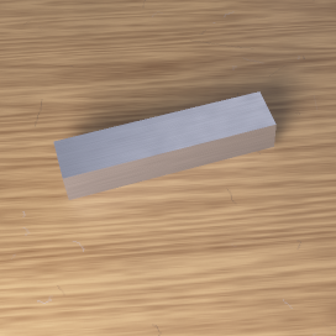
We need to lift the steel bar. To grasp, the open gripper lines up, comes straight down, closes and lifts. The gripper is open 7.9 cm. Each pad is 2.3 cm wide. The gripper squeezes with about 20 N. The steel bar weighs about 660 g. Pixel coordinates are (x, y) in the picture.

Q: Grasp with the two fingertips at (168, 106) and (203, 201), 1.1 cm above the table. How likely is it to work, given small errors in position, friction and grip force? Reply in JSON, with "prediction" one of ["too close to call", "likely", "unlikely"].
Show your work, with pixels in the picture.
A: Way in: clear.
The fingers overlap it by 1.1 cm from their tips.
Width at the pads: 2.9 cm
Once gripped, the pads press on it head-on.
Weight: about 660 g
Center of mass: (167, 144), 0.9 cm horizontally from the middle of where it's gripped
The pads can hold that.
Answer: {"prediction": "likely"}
